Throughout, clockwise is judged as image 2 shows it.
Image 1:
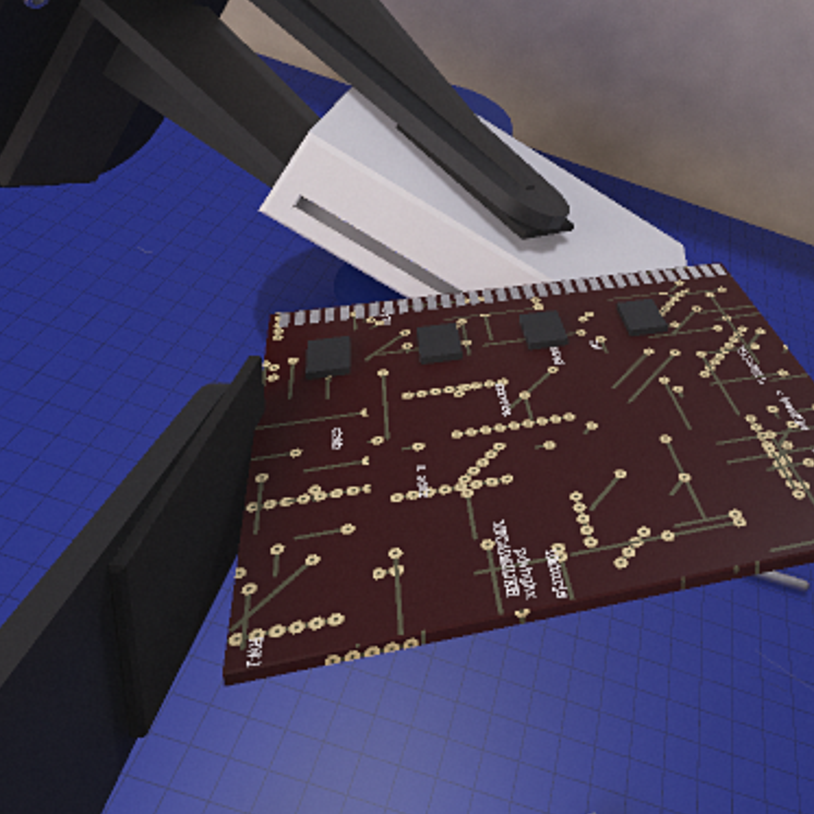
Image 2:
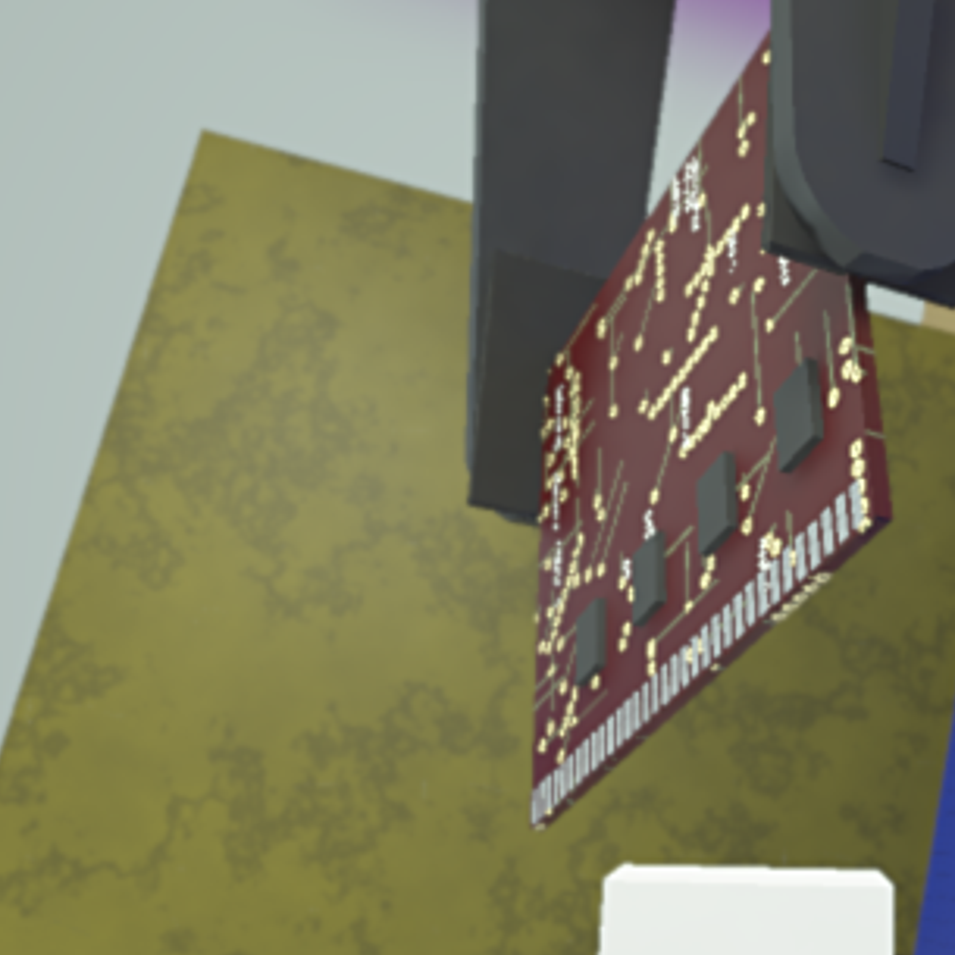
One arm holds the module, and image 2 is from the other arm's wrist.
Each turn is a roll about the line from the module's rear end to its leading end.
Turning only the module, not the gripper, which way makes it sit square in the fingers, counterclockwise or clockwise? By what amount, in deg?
0°
